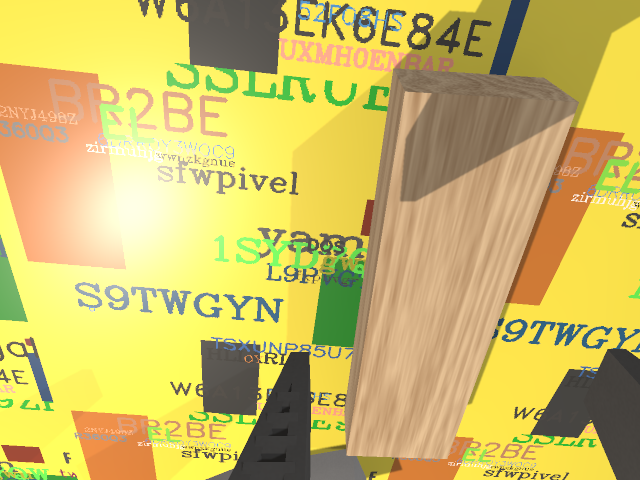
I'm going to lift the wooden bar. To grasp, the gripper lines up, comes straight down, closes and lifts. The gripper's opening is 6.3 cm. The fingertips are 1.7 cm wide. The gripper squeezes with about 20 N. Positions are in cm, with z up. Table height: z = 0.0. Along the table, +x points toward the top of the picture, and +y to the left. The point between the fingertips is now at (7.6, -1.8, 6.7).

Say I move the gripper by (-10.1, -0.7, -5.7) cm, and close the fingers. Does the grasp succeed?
Yes

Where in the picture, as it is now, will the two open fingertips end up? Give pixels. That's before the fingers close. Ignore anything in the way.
(329, 426) and (472, 425)

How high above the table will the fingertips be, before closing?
1.0 cm
